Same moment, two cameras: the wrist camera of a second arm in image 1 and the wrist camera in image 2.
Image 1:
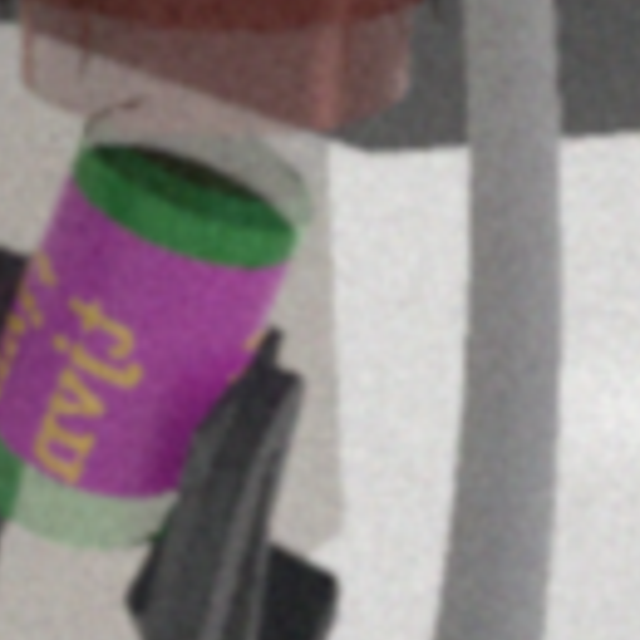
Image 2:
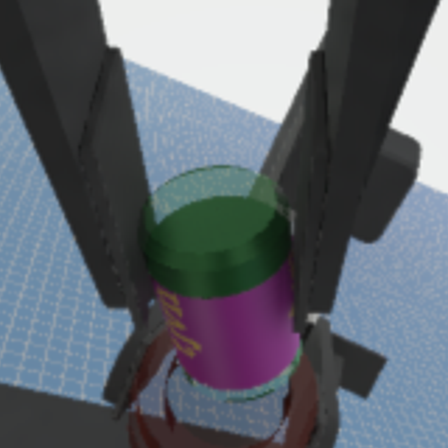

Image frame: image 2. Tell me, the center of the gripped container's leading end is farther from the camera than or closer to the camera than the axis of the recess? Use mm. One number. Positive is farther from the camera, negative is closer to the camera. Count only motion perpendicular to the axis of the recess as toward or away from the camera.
4
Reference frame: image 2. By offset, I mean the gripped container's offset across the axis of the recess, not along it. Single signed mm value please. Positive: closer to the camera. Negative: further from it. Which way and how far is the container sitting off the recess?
-4
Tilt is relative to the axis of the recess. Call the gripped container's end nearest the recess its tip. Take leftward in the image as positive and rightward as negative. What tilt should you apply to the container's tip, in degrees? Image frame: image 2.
19°
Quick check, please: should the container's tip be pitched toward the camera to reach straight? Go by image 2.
No
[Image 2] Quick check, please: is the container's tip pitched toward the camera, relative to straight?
Yes
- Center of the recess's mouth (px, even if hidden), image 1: [215, 70]
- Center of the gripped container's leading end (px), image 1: [207, 149]
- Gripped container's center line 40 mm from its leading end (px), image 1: [79, 461]
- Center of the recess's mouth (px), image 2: [230, 386]
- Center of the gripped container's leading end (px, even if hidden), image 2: [241, 355]
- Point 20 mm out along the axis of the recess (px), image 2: [246, 343]
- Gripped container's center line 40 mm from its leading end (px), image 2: [211, 214]
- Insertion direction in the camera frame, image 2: [-0.19, 0.53, 0.82]
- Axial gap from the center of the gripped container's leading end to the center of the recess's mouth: 8 mm
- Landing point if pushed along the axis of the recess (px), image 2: [235, 370]
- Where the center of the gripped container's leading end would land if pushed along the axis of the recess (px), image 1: [210, 81]
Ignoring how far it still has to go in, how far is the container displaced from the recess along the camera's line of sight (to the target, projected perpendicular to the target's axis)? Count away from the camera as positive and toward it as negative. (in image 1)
-4 mm
